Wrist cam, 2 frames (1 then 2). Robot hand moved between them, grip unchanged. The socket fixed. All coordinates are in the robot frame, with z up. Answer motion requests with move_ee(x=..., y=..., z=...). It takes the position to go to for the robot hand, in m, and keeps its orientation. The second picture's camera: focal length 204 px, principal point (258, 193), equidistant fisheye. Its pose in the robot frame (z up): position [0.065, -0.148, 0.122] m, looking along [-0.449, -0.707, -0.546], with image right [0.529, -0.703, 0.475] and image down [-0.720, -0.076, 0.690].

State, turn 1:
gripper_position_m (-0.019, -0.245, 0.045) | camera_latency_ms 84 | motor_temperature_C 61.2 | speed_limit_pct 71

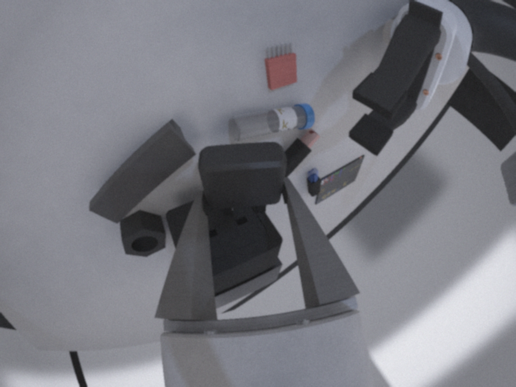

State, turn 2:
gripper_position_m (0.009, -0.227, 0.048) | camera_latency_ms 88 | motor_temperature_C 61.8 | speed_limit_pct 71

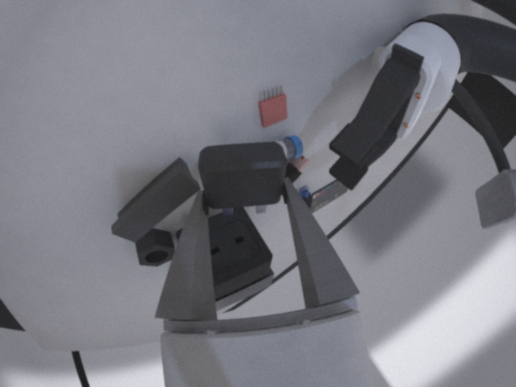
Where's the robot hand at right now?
(0.009, -0.227, 0.048)
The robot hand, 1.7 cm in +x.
move_ee(x=0.026, y=-0.227, z=0.048)
